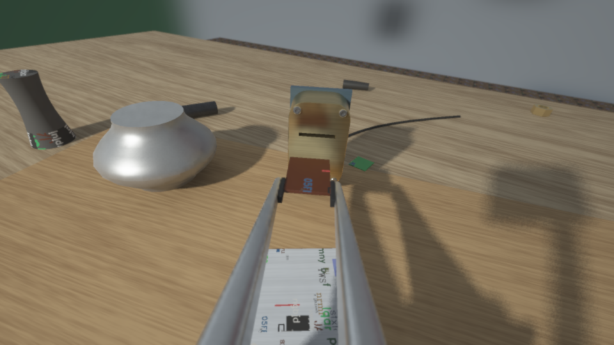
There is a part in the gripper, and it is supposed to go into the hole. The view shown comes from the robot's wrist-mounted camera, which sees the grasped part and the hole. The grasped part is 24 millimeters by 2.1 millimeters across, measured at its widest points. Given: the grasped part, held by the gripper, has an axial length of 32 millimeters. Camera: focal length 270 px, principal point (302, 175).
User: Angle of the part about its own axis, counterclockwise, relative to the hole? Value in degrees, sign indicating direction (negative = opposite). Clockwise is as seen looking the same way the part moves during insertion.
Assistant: 0.0

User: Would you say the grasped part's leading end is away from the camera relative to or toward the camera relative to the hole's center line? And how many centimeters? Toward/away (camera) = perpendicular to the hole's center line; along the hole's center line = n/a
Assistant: away, 0.52 cm

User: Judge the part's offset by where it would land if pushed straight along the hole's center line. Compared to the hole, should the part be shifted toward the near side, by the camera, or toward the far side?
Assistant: Toward the near side, 5.2 mm.
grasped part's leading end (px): (309, 159)
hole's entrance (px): (317, 135)
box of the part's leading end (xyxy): [289, 156, 329, 162]
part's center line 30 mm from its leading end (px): (307, 190)
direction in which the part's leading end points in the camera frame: [0.07, -0.58, 0.81]
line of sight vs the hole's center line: 27.4 degrees
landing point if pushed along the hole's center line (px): (311, 142)
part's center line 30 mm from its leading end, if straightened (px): (307, 190)
